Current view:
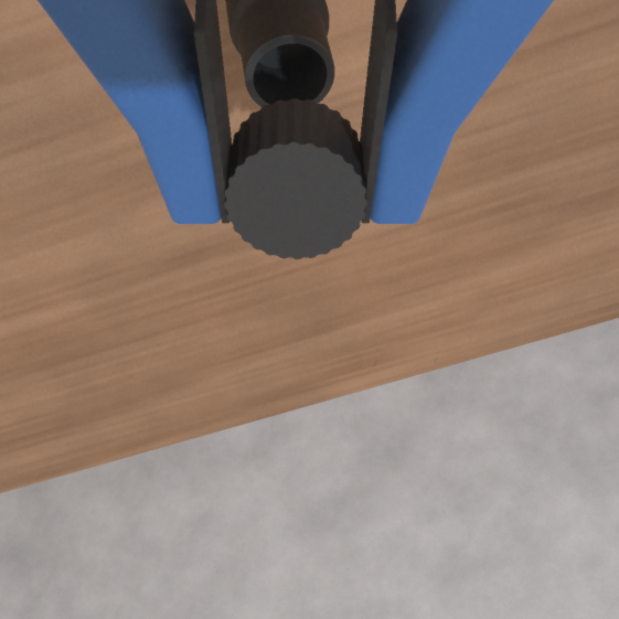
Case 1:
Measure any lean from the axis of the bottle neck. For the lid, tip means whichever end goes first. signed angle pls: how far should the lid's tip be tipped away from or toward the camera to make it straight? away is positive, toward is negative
-6°
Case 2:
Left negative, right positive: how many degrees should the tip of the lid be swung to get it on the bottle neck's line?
-6°
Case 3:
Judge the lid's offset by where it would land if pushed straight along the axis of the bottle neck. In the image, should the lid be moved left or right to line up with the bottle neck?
Right
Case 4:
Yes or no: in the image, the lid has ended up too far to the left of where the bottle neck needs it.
Yes
